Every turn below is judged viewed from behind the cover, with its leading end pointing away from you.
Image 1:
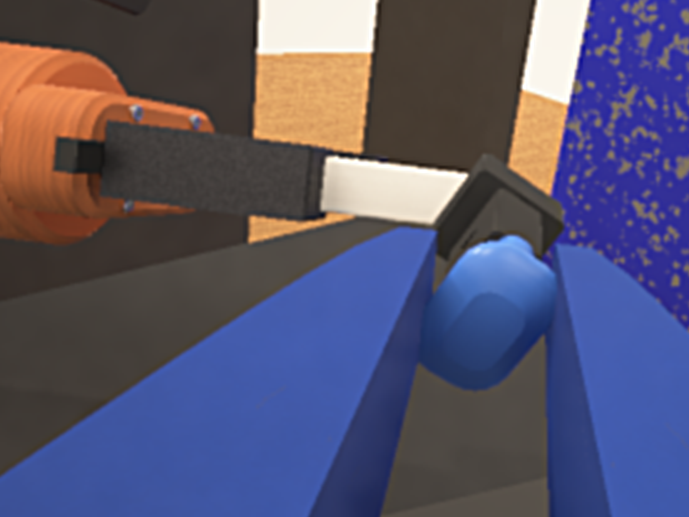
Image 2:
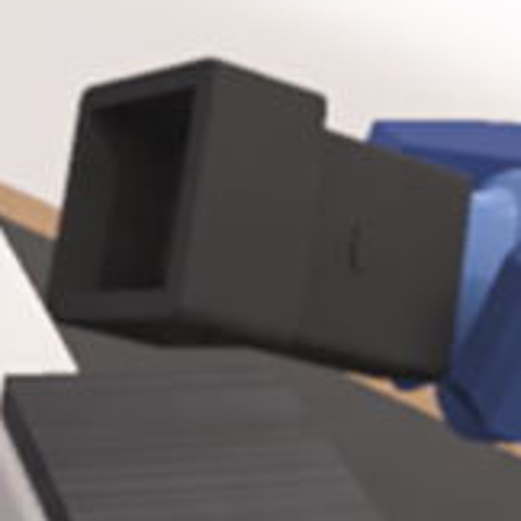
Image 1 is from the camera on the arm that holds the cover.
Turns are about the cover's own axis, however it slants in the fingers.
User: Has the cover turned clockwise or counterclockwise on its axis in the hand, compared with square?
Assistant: clockwise
